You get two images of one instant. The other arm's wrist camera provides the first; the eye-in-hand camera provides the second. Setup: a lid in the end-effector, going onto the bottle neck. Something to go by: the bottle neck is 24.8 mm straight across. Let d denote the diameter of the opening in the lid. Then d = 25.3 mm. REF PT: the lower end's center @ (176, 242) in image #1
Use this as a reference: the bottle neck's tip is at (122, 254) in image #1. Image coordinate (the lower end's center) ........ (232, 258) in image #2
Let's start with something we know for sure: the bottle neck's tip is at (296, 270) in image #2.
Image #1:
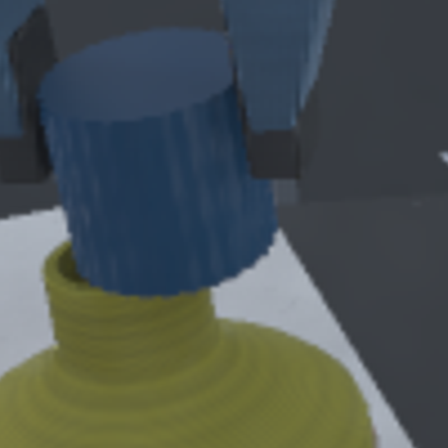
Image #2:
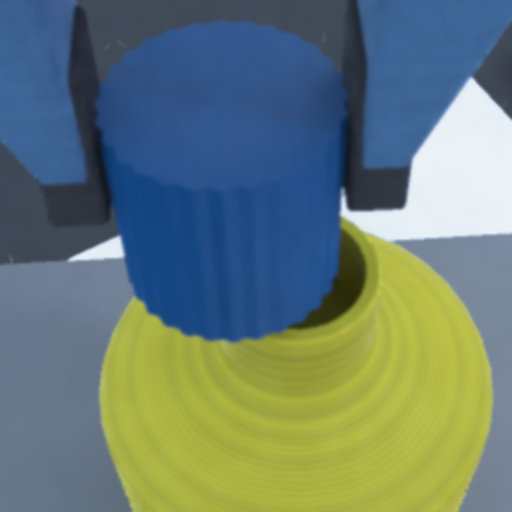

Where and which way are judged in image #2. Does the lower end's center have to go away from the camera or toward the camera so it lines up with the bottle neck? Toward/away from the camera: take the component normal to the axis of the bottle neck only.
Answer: toward
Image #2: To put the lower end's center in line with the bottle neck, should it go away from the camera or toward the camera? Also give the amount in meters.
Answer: toward, 0.001 m
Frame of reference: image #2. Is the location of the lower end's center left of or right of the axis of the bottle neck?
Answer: left
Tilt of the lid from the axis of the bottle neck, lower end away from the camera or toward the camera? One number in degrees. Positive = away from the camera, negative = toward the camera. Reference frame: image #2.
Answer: -5.4
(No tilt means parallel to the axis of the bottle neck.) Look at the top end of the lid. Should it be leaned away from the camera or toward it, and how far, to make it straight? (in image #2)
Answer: Toward the camera, 5.4 degrees
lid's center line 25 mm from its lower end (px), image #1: (146, 88)
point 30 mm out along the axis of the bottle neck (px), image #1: (91, 65)
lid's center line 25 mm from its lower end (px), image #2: (222, 116)
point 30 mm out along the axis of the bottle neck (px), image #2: (298, 116)
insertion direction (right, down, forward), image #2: [0.03, 0.44, 0.90]
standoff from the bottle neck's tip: 0.003 m
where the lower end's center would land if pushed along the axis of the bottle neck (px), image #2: (233, 269)
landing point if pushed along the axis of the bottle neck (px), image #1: (178, 257)
